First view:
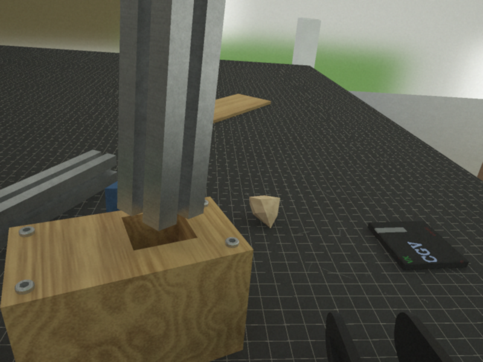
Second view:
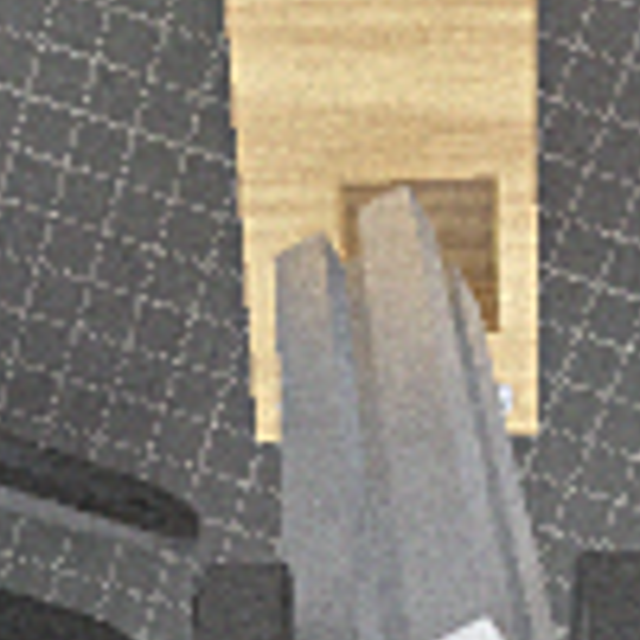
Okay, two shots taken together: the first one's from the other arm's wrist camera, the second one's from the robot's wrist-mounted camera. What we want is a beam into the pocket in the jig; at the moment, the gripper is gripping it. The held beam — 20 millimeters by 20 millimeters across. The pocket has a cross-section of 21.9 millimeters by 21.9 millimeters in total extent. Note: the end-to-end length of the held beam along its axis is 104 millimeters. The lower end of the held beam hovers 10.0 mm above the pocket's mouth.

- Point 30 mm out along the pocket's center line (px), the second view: (421, 332)
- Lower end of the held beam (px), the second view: (377, 281)
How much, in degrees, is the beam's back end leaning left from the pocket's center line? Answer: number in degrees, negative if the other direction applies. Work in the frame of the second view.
-4
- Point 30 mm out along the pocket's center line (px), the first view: (156, 148)
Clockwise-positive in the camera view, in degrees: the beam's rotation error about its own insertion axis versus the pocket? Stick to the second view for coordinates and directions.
-27°
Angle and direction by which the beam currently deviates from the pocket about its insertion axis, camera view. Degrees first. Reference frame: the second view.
27° counterclockwise
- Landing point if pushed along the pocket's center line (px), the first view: (161, 235)
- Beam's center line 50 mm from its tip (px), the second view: (401, 460)
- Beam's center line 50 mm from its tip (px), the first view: (170, 53)
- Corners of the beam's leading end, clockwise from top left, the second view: (273, 255), (407, 182), (478, 305), (348, 374)
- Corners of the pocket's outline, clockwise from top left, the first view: (121, 217), (178, 207), (197, 237), (133, 250)
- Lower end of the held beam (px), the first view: (161, 210)
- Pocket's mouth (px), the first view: (158, 227)
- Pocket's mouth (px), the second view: (419, 258)
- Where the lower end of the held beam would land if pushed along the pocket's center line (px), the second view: (377, 257)
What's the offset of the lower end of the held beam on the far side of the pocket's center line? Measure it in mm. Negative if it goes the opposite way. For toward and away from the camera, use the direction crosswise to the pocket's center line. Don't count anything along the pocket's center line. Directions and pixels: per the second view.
0
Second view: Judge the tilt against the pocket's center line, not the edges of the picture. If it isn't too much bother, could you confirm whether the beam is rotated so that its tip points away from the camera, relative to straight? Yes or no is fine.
No
